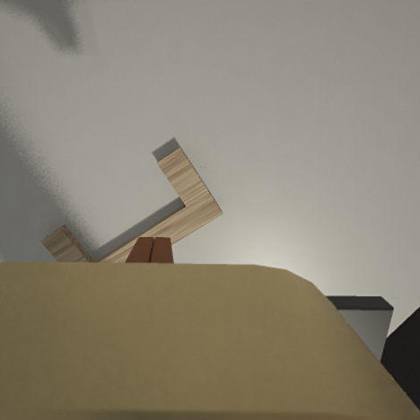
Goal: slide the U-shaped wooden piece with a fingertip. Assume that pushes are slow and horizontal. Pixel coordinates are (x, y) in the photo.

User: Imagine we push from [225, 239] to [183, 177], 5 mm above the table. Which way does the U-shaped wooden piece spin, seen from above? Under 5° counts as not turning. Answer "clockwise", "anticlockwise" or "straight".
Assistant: anticlockwise

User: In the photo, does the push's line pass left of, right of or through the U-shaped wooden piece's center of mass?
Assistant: Right of it

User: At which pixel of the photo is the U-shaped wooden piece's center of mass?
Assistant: [137, 234]

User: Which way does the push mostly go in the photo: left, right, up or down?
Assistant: up
